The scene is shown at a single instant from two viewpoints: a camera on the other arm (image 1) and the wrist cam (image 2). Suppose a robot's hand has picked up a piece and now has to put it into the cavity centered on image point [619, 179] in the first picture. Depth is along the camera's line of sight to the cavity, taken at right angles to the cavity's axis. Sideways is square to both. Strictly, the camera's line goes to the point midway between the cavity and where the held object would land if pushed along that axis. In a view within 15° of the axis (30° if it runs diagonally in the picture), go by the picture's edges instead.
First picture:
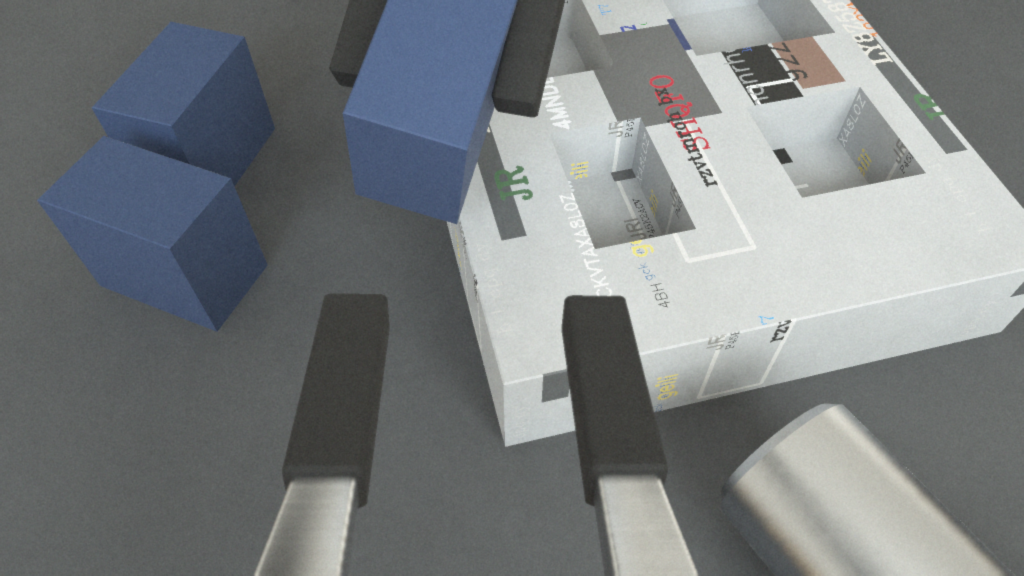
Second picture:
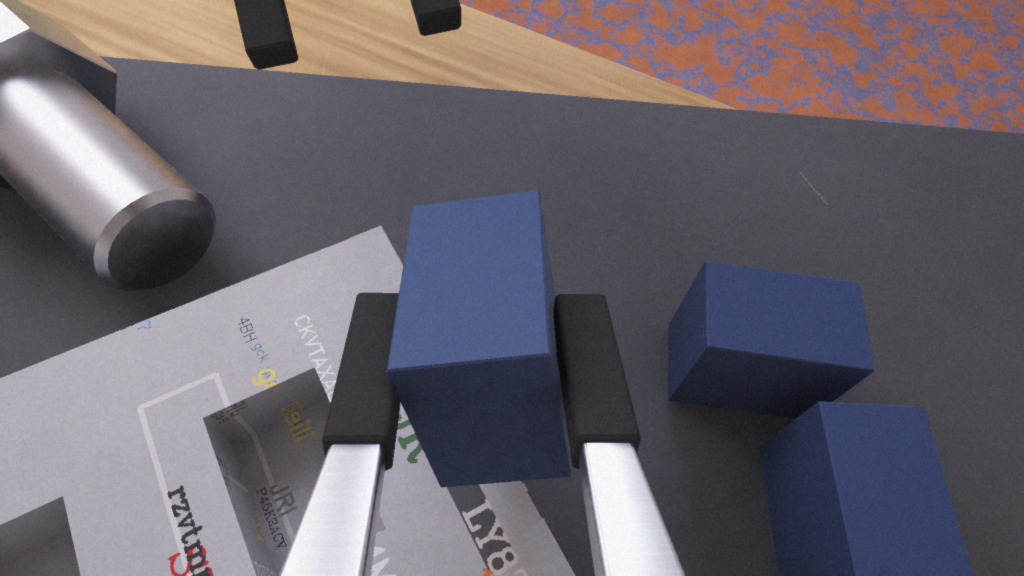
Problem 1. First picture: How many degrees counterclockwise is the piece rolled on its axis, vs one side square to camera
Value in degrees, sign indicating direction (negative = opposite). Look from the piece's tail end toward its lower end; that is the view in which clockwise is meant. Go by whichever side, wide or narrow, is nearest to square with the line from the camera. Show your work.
Across its lower end, its midline runs from (382, 123) to (480, 153)
Square to the camera, that would run from (379, 135) to (481, 142)
So it's rolled about 15° clockwise
So: -15
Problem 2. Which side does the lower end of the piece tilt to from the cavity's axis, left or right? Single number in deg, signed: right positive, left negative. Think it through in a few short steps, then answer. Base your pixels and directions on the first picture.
Lower end at (431, 138)
30 mm back along its center line: (434, 58)
If it were straight, that would be at (417, 21)
The difference has a component of 21.0 px right
At about 5.33 px/mm, that's 21.0 / 5.33 = 3.9 mm
Its tail end leans asin(3.9 / 30) = 7° that way, so its lower end points left
So: -7
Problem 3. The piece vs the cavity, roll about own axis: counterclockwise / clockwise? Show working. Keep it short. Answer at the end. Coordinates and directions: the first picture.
Across its lower end, its midline runs from (382, 123) to (480, 153)
Matched to the cavity, that would run from (380, 145) to (480, 131)
So it's rolled about 28° clockwise
So: Clockwise
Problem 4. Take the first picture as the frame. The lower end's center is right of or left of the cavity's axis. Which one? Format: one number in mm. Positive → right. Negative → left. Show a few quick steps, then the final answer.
Lower end at (431, 138), cavity at (619, 179)
Gap along the axis ≈ 13.3 mm
Pushed straight in, it lands at (436, 180)
Its miss has a component of 182.8 px left
Scale that way ≈ 4.26 px/mm
Offset = 182.8 / 4.26 = 42.9 mm
So: -42.9
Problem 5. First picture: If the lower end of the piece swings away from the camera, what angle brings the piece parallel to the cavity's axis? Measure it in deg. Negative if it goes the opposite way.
-17
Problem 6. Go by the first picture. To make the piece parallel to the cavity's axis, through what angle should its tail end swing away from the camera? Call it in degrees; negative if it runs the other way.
17
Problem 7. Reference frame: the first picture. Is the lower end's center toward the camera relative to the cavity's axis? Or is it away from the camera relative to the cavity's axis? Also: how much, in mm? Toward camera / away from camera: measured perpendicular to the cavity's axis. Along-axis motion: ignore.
1.2 mm toward
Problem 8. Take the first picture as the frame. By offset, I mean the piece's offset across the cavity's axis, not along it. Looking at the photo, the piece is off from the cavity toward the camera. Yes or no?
Yes
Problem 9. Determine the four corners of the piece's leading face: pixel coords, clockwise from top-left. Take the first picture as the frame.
(407, 57), (501, 86), (457, 225), (355, 194)
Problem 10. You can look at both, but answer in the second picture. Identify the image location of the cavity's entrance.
(291, 471)
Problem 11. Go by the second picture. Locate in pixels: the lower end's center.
(505, 395)
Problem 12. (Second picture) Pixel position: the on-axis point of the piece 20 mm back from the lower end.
(486, 326)
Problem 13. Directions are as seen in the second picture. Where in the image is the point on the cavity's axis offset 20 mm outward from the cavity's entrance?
(262, 441)
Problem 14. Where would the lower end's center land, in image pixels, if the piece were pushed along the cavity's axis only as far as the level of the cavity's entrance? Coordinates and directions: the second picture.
(502, 418)
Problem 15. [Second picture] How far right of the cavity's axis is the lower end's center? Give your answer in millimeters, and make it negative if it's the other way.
42.6
